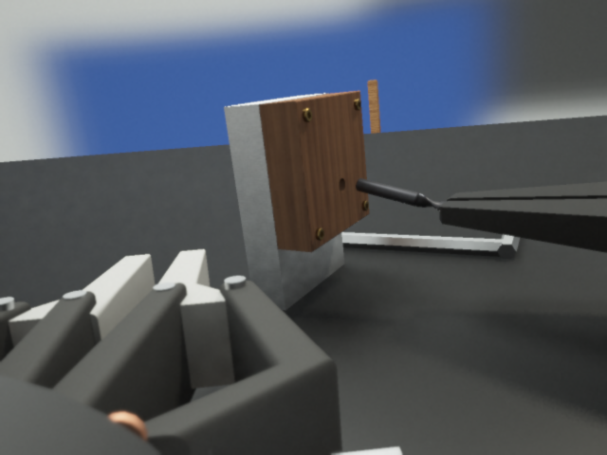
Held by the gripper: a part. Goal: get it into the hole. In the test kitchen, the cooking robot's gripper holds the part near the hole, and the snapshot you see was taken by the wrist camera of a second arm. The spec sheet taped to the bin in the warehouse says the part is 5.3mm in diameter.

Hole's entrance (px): [342, 185]
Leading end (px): [358, 184]
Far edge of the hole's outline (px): [345, 185]
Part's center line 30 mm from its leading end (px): [428, 202]
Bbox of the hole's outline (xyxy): [338, 178, 345, 192]
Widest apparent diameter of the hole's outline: 14 px
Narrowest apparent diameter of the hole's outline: 6 px
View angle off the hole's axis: 63 degrees
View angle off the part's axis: 66 degrees
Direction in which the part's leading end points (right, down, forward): [-0.83, -0.28, 0.48]
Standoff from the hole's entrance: 5.7 mm
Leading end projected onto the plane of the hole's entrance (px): [345, 184]
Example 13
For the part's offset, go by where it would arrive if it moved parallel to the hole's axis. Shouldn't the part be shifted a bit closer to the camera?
Yes
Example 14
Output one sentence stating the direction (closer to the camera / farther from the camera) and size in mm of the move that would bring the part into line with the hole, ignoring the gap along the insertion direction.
Move it 3.2 mm closer to the camera.
